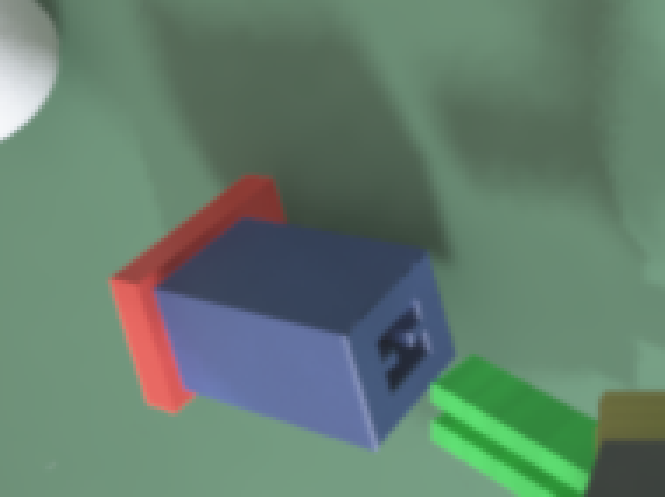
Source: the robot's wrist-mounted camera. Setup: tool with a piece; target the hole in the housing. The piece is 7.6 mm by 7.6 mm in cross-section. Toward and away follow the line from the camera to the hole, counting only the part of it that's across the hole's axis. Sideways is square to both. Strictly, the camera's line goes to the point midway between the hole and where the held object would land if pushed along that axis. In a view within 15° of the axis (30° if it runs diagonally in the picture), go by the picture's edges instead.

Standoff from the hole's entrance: 12.2 mm
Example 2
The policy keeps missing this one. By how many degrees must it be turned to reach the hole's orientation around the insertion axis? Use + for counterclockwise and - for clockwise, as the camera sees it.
12°
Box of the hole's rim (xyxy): [378, 306, 429, 387]
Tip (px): x=453, y=395
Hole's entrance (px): x=404, y=346
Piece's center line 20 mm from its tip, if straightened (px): x=570, y=427
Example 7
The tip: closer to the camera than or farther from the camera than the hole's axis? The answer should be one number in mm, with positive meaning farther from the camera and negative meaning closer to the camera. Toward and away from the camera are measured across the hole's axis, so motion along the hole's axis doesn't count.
-1.1
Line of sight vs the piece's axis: 53 degrees
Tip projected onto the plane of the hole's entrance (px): x=389, y=378
